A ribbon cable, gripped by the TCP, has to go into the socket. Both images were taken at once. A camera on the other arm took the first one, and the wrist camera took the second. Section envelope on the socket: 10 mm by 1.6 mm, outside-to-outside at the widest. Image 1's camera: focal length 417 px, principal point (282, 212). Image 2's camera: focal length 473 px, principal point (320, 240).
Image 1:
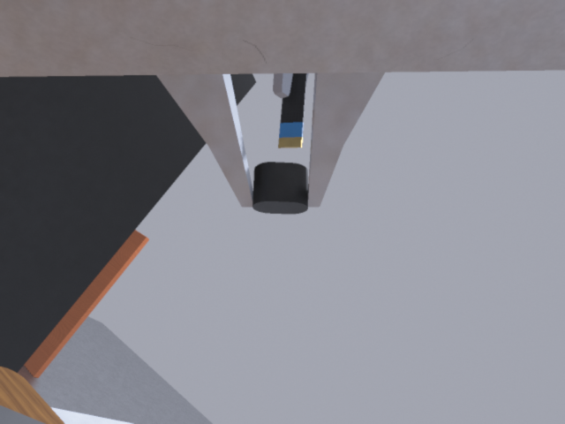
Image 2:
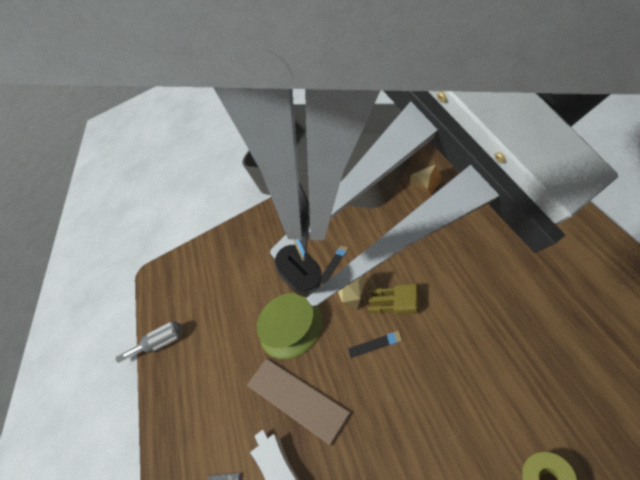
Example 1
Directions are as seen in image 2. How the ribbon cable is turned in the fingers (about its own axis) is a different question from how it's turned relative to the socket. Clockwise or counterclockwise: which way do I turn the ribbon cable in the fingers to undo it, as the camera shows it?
clockwise
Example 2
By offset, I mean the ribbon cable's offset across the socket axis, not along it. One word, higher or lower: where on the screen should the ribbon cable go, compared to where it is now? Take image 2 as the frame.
lower
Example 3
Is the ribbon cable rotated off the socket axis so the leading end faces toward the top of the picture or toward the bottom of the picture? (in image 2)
down
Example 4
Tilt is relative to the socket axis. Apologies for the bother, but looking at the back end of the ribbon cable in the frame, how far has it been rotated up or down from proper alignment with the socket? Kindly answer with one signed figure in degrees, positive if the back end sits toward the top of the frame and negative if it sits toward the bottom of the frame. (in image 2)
+9°
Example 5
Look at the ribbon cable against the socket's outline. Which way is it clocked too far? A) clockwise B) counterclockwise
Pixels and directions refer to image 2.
A
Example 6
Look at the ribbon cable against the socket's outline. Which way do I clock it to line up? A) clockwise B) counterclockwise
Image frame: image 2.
B
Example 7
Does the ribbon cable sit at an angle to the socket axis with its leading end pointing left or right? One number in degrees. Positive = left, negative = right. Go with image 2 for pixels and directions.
5
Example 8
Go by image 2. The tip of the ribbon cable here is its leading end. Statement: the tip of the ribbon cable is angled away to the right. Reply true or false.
false
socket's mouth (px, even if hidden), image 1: (282, 168)
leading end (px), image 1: (289, 147)
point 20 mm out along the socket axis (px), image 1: (283, 123)
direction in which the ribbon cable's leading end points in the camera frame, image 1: [-0.08, 0.98, -0.17]
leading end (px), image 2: (299, 250)
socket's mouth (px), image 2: (298, 265)
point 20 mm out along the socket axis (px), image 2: (295, 254)
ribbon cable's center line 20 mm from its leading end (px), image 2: (301, 229)
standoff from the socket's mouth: 8 mm
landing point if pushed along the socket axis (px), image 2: (300, 255)
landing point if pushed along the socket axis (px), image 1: (289, 165)
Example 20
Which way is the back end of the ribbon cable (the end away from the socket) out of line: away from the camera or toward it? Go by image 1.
Toward it
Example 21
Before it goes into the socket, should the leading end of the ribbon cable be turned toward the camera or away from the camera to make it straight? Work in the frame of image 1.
toward
